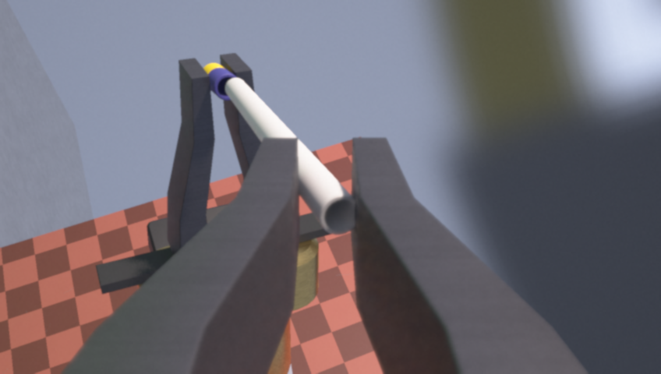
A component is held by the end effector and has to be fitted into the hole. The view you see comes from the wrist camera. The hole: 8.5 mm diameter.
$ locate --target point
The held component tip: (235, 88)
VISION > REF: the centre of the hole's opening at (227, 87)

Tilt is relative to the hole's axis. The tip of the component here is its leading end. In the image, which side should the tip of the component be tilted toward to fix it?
Left
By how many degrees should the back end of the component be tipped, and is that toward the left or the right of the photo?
8°, toward the right.
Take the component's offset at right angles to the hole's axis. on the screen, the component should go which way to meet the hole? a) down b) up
a
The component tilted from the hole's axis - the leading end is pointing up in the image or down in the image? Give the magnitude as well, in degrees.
Down, 4°
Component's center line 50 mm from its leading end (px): (258, 116)
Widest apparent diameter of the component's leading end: 21 px
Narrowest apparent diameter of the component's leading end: 21 px
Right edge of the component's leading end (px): (246, 87)
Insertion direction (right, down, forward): [-0.43, -0.37, 0.83]
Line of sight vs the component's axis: 13°
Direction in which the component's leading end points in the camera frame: [-0.30, -0.33, 0.90]
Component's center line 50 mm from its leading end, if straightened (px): (280, 123)
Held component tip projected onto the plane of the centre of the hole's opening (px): (230, 84)
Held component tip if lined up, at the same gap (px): (232, 91)
